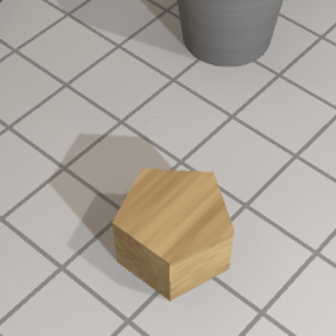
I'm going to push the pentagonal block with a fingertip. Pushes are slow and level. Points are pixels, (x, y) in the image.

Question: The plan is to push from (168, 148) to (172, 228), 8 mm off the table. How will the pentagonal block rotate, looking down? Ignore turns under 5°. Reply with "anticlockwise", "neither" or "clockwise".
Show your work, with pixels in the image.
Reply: In the image, it goes mostly down.
The center of mass is at (174, 230). Projected to the push's height, it's at (174, 240).
The push's line passes through the center of mass.
Pushing down, through the center of mass, slides it with almost no turn.
Answer: neither
